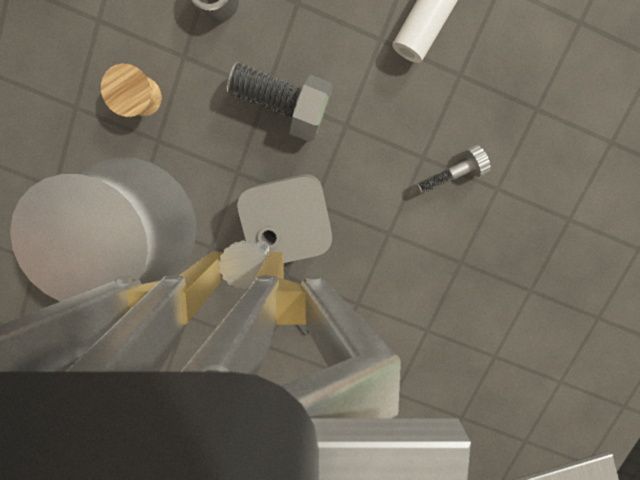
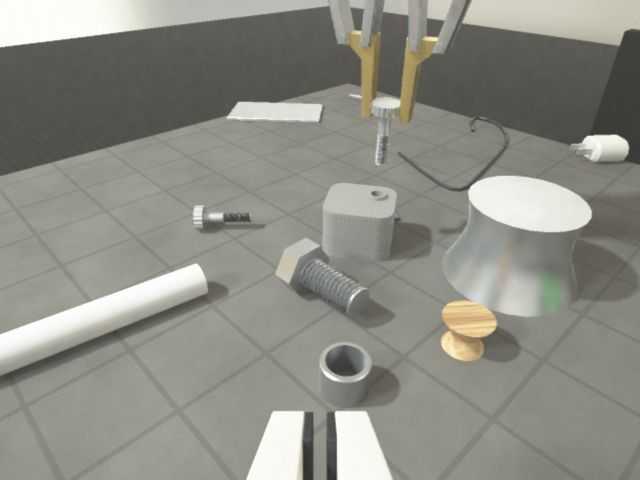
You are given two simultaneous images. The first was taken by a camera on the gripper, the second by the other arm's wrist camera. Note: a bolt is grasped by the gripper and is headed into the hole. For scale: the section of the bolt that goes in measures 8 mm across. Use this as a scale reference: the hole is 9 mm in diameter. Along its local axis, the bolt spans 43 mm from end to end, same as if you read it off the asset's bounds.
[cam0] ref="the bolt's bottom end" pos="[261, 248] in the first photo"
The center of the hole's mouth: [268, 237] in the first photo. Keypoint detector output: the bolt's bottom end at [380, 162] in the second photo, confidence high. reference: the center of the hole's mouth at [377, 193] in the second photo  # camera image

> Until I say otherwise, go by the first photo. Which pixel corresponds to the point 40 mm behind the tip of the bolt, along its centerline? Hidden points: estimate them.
[243, 264]

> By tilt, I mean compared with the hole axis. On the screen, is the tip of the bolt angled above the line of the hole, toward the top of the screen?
No

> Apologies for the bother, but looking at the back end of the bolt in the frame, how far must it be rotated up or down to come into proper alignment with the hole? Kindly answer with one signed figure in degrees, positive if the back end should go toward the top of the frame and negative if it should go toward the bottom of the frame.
-3.8°

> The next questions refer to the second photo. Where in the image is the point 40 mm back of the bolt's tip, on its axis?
[386, 107]

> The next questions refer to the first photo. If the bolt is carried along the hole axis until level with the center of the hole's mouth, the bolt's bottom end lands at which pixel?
[268, 238]

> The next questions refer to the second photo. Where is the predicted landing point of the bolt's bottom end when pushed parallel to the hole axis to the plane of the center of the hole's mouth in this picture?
[378, 193]
